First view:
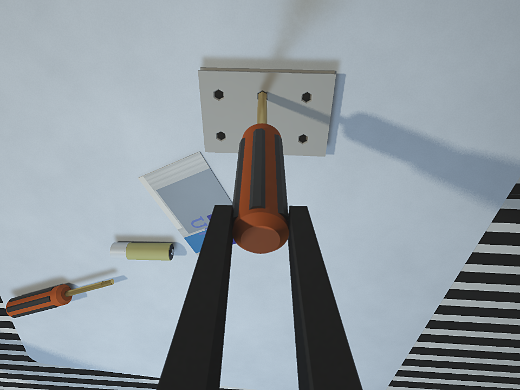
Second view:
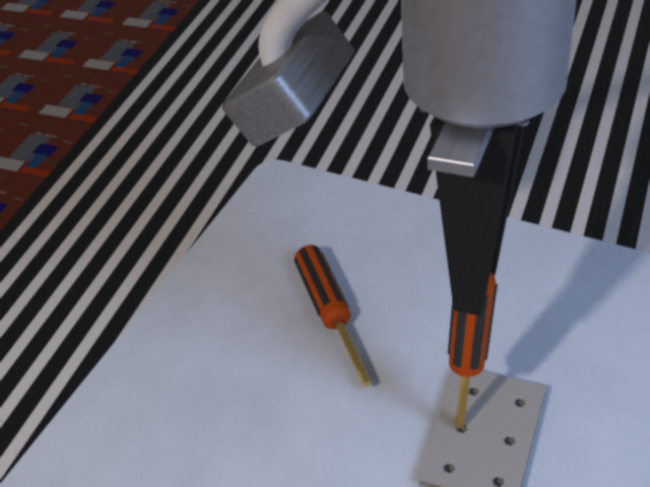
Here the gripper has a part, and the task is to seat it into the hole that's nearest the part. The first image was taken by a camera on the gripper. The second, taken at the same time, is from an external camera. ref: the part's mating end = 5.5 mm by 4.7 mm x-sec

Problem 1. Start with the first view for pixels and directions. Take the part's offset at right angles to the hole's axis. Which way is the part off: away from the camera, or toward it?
toward
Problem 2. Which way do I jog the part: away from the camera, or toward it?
away
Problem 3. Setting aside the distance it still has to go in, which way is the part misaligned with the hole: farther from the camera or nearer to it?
Nearer
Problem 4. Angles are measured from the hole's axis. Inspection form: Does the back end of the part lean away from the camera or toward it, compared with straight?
The back end leans 3° away from the camera.
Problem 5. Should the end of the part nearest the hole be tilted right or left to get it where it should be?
right
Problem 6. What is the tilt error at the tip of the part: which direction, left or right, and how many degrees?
Left, 3°
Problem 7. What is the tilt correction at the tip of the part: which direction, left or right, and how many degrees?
Right, 3°
